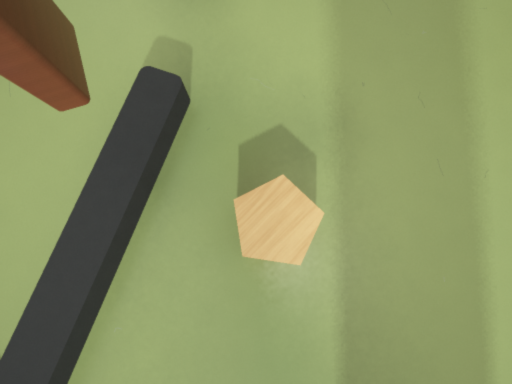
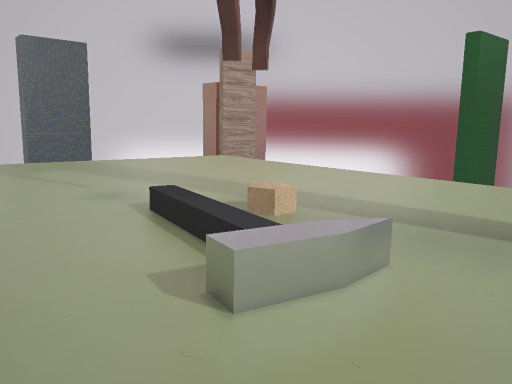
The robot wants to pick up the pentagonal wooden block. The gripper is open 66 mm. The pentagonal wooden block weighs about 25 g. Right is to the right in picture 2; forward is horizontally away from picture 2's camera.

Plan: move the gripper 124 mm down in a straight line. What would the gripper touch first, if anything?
Nothing
